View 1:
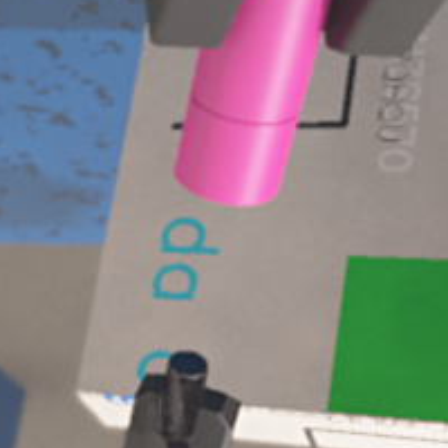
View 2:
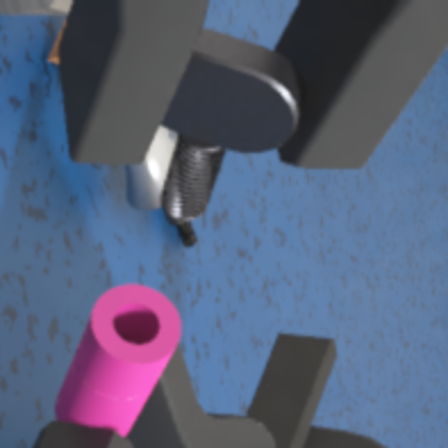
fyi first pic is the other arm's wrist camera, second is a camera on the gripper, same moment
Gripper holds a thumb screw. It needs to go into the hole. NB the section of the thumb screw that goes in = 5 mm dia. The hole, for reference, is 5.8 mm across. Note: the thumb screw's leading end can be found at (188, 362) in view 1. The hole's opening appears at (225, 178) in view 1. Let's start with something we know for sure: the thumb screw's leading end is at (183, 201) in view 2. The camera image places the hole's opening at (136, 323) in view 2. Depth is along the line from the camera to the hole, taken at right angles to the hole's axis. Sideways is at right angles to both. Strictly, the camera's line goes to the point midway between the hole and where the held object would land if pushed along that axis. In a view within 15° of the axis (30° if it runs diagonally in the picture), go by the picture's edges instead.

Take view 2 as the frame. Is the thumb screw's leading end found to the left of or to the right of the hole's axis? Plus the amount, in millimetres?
1.1 mm left
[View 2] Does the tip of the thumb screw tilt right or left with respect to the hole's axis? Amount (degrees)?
5° right
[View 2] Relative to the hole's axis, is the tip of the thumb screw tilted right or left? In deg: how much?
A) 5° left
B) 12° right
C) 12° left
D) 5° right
D
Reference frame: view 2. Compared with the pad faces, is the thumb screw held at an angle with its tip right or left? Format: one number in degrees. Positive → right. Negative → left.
7
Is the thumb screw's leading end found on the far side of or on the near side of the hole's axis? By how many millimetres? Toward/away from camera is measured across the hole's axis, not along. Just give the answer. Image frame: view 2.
1.5 mm to the near side
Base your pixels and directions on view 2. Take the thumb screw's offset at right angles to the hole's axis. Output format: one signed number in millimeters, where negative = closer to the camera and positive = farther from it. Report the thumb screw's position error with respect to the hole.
-1.5
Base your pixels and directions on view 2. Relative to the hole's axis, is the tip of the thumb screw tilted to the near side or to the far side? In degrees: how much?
3° to the far side
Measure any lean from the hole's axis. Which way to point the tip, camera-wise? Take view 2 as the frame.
Toward the camera.
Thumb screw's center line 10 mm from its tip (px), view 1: (175, 421)
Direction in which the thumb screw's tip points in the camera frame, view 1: [0.03, -0.73, -0.69]
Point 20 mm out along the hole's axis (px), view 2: (182, 228)
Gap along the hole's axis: 25.8 mm
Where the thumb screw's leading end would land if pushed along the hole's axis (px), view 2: (123, 329)
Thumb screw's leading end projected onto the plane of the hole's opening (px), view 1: (236, 173)
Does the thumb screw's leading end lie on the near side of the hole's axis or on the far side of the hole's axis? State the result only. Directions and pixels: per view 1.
Far side
